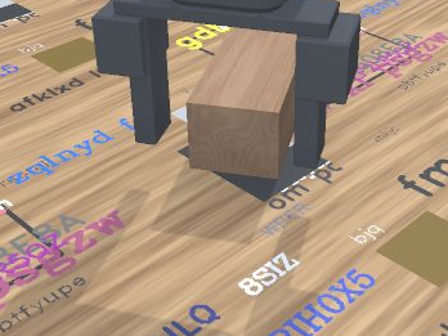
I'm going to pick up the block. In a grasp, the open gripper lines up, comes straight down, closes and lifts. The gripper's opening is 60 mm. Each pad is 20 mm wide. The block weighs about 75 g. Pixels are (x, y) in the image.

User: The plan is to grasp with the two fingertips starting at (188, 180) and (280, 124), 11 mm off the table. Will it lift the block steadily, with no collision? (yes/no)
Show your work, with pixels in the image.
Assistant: Way in: a finger hits the block at (293, 74).
Answer: no
